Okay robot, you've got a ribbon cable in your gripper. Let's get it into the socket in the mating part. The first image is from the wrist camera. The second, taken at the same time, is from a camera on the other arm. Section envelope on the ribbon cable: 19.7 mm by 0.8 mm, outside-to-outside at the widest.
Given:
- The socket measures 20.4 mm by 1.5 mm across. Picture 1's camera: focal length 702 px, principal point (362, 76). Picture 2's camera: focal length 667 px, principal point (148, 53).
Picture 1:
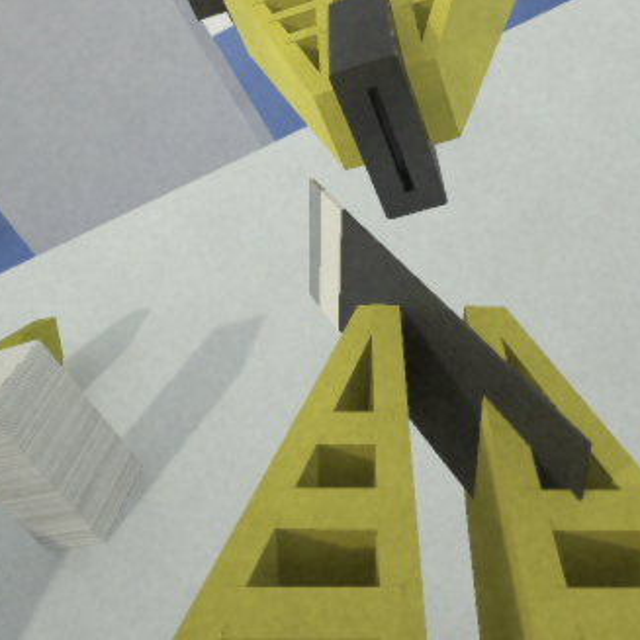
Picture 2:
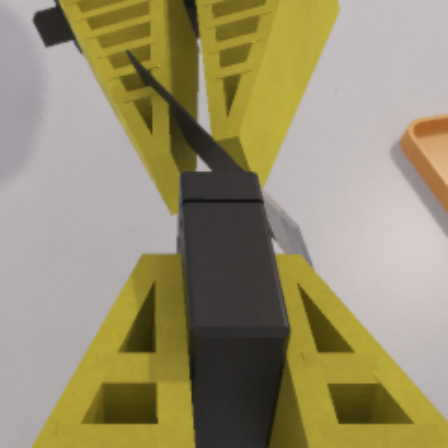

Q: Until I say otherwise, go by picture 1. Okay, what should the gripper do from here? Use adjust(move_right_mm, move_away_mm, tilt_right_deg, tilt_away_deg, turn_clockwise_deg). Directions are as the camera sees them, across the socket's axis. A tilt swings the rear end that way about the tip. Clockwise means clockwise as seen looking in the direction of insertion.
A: adjust(12.9, -12.6, -27, 10, -23)
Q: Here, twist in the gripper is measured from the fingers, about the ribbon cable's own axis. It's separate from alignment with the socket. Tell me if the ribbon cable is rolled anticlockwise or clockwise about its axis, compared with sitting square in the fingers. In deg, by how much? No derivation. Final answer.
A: 0°
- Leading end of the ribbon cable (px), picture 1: (311, 237)
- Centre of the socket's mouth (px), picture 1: (391, 143)
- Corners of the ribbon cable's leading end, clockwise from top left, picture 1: (309, 179), (314, 178), (313, 291), (308, 293)
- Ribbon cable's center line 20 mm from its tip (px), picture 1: (378, 311)
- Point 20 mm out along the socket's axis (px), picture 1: (405, 237)
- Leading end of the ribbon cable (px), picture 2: (308, 258)
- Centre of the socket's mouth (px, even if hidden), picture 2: (212, 249)
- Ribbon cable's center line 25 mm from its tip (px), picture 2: (218, 162)
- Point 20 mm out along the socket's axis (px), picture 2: (202, 157)
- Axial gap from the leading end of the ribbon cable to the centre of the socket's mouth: 5.8 mm
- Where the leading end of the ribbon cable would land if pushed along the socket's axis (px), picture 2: (316, 289)
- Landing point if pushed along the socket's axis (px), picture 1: (311, 211)
